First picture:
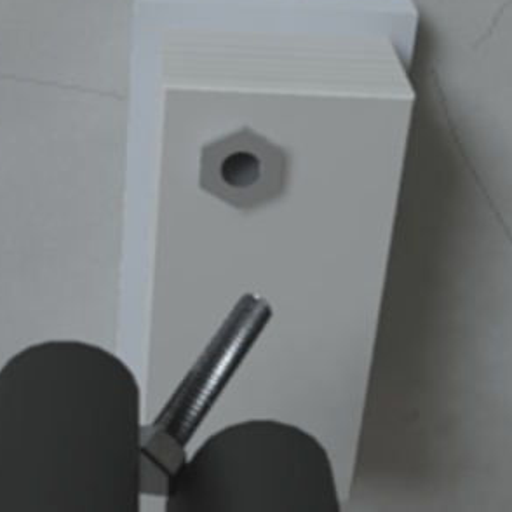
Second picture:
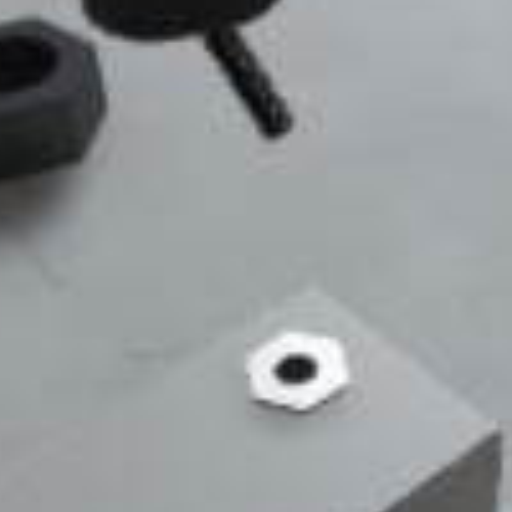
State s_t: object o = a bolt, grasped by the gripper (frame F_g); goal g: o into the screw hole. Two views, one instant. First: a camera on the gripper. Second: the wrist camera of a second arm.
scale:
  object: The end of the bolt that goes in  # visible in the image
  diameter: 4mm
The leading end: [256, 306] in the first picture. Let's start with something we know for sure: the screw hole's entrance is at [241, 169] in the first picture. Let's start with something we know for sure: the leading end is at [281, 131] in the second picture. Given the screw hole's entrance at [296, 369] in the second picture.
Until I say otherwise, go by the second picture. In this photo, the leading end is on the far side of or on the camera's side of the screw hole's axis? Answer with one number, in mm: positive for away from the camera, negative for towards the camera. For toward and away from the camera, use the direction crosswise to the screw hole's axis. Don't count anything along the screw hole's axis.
1.9
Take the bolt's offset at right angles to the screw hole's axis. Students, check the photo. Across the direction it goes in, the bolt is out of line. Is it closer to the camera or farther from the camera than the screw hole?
Farther
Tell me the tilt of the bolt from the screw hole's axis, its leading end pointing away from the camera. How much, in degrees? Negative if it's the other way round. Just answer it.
-20
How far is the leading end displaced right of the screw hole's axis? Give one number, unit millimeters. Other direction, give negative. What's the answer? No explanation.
1.0
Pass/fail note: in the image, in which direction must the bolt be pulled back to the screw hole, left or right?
Left
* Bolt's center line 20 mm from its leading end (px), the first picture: [163, 442]
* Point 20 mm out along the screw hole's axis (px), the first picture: [254, 256]
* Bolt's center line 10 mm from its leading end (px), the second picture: [228, 48]
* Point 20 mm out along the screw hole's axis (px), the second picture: [282, 237]
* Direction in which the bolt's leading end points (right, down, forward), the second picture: [0.49, 0.79, 0.37]
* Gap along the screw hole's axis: 32.3 mm
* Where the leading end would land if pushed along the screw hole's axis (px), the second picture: [304, 356]
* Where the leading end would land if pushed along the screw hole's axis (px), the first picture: [234, 156]
